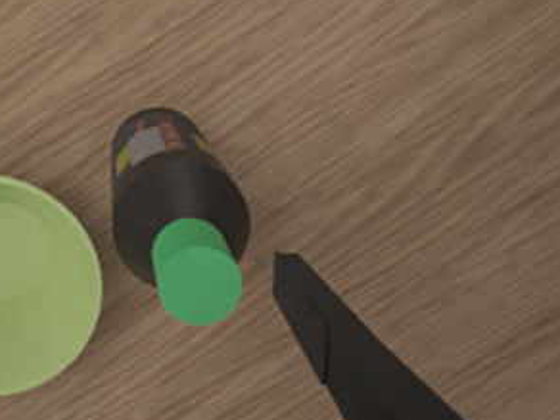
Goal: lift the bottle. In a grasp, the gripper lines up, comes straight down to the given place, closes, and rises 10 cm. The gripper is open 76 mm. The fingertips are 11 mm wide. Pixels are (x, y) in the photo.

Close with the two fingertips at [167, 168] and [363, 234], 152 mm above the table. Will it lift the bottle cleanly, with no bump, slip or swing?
No.
